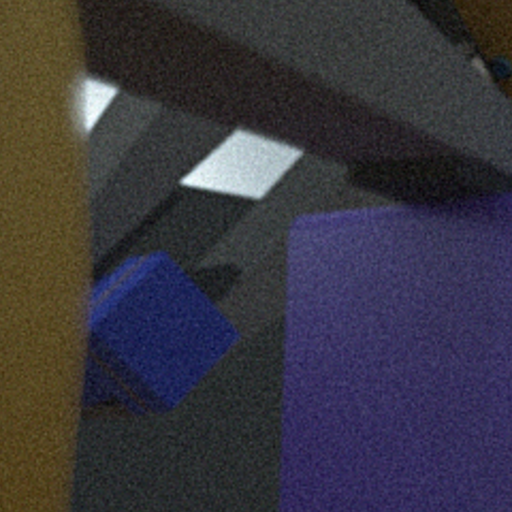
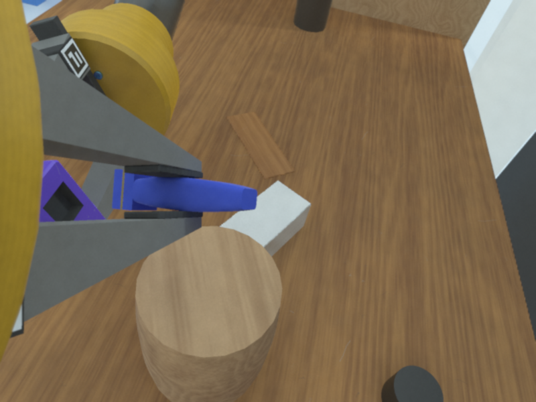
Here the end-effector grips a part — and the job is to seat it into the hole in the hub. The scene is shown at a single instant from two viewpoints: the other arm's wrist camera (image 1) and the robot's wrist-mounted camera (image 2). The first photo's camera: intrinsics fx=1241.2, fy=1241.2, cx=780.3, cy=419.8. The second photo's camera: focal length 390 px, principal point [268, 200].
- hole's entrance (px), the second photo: [64, 206]
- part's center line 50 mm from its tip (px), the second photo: [242, 198]

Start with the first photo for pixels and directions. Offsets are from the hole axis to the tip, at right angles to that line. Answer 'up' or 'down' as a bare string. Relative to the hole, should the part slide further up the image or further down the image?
down

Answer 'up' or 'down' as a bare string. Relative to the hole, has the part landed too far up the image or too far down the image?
up

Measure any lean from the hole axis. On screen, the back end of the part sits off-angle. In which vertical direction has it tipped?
Down
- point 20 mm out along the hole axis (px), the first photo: [254, 369]

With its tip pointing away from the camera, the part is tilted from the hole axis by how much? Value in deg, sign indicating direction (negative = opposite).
-6

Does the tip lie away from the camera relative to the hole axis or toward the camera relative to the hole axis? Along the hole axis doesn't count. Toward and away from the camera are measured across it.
toward
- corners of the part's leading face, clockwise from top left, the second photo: [114, 170], [139, 173], [137, 207], [112, 207]
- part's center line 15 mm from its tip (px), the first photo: [110, 339]
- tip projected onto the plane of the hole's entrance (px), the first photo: [344, 323]
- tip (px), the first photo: [170, 331]
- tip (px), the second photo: [126, 189]
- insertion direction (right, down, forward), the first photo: [0.88, 0.00, -0.47]
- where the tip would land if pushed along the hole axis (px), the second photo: [62, 192]
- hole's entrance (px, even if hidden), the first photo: [367, 366]
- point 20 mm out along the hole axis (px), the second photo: [103, 205]
